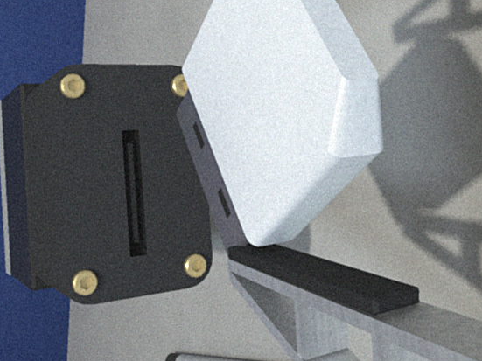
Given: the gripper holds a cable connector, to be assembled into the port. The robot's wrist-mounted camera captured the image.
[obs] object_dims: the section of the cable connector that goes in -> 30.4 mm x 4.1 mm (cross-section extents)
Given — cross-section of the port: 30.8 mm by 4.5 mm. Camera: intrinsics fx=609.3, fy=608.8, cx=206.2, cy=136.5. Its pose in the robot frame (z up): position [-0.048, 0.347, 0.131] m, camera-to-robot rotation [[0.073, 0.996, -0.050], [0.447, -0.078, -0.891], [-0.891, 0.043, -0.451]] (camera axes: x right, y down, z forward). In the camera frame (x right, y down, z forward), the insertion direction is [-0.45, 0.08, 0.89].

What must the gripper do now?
Tilt the cable connector's rear end 30° toward the bottom of the picture and 4° to the far side, pivoting on its leading end. Turn it 2° clockwise, as seen from its rear end. Shift the cable connector 2 mm toward the bottom of the picture and 2 mm to the far side. Then push it straight in.
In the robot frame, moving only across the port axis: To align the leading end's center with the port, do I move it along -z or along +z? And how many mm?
-z, 2 mm
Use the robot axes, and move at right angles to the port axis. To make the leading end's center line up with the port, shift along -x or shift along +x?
+x
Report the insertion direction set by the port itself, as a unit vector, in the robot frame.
[0.00, -1.00, 0.00]
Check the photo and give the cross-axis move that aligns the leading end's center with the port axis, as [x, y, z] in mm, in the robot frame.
[2.1, 0.0, -2.2]
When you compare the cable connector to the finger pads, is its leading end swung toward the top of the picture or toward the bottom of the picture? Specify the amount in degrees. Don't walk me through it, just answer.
Down, 35°
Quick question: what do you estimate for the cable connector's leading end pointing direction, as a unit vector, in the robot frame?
[0.50, -0.87, -0.02]
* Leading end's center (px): (211, 182)
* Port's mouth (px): (134, 192)
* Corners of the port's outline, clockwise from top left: (121, 130), (138, 129), (147, 254), (130, 257)
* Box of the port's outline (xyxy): [121, 129, 147, 257]
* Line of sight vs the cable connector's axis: 37°
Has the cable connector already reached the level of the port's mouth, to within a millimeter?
No
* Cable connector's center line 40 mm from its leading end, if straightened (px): (365, 179)
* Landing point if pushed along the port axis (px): (125, 184)
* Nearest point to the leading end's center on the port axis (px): (222, 193)
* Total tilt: 30°
